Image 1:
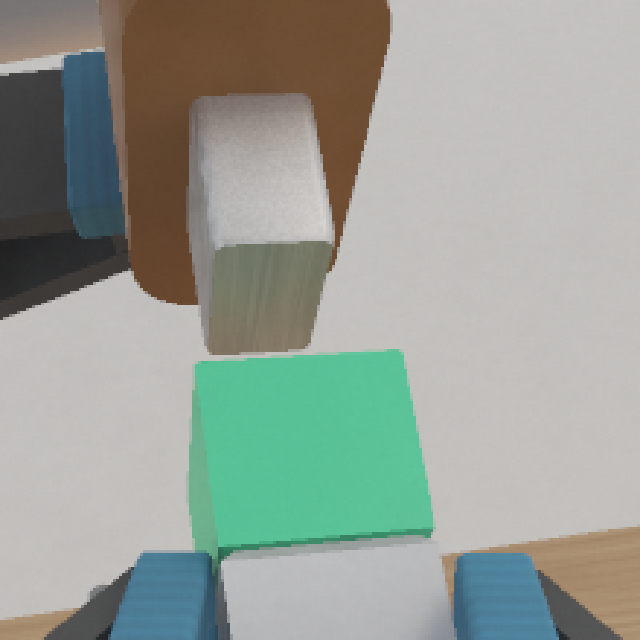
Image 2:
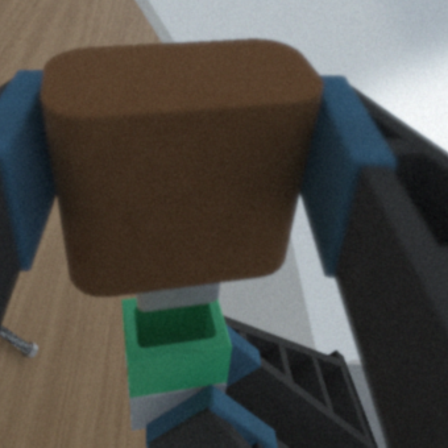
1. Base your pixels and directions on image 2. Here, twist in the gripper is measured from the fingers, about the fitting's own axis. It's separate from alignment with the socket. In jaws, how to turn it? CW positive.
+11°

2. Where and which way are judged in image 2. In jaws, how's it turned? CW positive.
-11°
